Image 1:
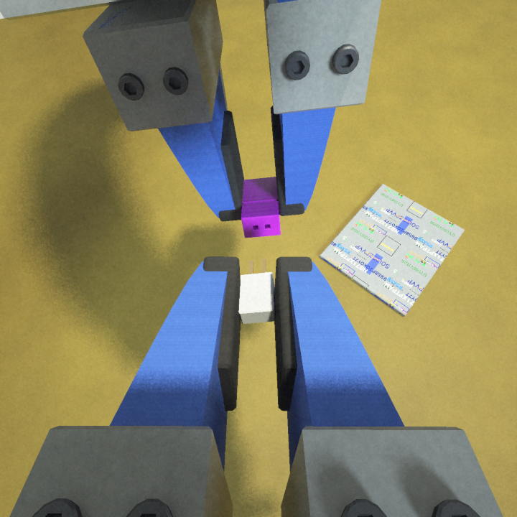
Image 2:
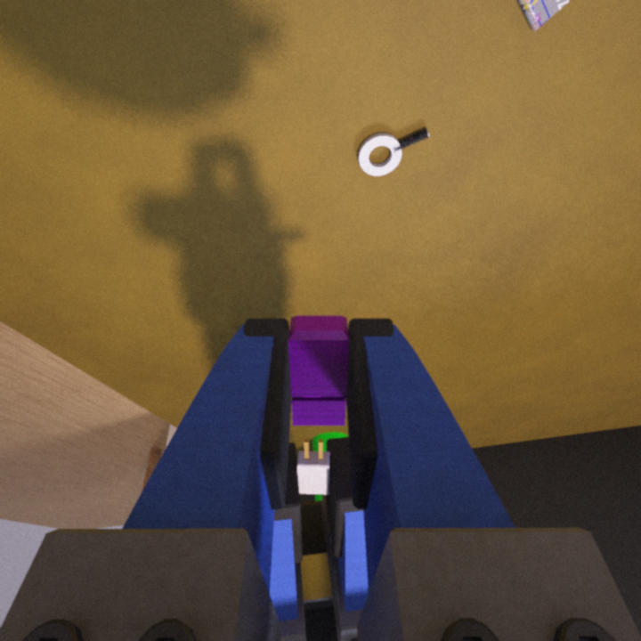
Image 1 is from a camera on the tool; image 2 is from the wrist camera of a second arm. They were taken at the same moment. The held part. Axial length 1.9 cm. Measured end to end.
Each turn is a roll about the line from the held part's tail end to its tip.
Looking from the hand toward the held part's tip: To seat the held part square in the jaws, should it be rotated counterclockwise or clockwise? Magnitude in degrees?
Clockwise, 8 deg
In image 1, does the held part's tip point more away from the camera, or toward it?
Away
